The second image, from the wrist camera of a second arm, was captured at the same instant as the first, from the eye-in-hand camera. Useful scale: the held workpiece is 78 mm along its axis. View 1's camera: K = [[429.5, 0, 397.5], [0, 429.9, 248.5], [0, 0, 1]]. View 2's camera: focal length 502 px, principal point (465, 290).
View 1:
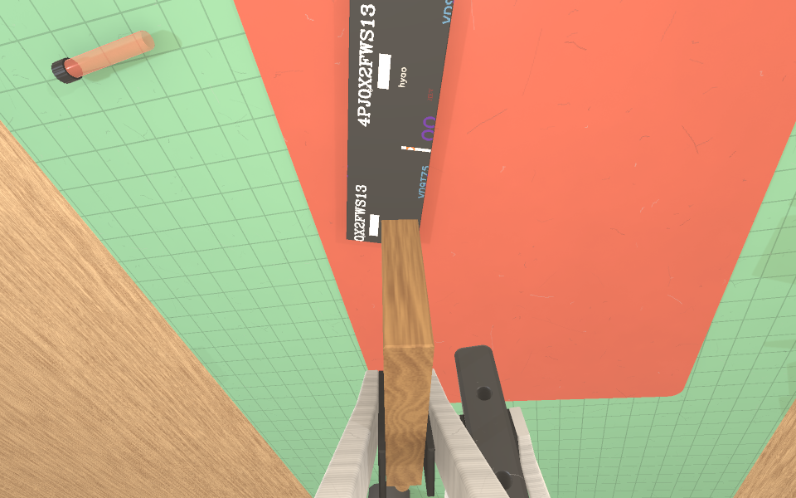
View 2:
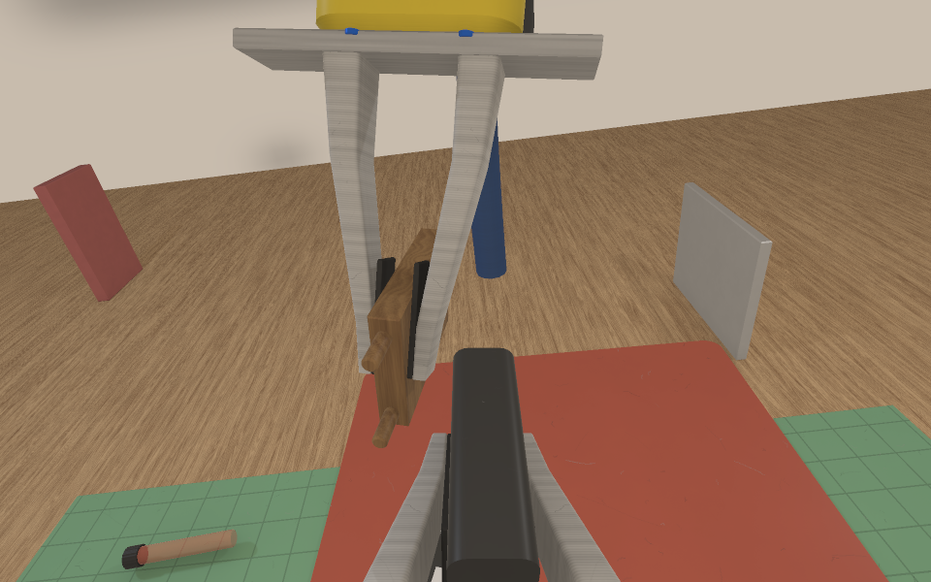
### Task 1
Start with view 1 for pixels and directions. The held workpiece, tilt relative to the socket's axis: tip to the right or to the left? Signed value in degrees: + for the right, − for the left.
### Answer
-10

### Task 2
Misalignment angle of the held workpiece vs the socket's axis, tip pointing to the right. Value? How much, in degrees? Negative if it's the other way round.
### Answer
-10

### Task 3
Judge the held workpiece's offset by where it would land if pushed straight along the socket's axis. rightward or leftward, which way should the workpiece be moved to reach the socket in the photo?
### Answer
rightward

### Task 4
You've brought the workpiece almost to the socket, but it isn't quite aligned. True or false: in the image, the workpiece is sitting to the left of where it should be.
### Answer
True

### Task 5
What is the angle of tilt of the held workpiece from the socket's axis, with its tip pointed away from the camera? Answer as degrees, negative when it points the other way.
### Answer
0

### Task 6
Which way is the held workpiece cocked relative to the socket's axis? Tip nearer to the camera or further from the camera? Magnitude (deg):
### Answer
0°

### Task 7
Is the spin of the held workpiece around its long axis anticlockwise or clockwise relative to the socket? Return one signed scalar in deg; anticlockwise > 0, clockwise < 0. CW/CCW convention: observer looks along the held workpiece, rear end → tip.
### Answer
0

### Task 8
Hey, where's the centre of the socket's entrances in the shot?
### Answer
(492, 433)

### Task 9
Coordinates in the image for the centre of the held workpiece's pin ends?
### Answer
(400, 437)

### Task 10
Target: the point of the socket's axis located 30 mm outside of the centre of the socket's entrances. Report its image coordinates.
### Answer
(489, 386)

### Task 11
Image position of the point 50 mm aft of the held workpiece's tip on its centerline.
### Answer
(401, 347)

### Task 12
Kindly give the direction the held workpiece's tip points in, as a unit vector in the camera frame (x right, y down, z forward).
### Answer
[-0.01, 0.78, 0.63]

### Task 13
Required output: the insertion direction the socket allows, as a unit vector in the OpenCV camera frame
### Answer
[0.17, 0.75, 0.64]

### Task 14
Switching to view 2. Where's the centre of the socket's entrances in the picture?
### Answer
(484, 416)

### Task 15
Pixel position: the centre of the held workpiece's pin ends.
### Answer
(374, 407)

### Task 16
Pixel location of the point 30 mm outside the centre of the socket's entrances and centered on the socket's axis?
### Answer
(481, 349)

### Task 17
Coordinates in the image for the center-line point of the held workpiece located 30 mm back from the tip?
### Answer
(403, 345)

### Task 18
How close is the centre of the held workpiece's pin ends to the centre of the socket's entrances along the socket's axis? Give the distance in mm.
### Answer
4.2 mm

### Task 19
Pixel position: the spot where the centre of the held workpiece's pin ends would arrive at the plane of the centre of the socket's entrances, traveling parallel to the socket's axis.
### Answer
(372, 417)

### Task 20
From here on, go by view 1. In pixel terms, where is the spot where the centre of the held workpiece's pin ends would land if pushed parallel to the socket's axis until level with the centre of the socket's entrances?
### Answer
(402, 443)
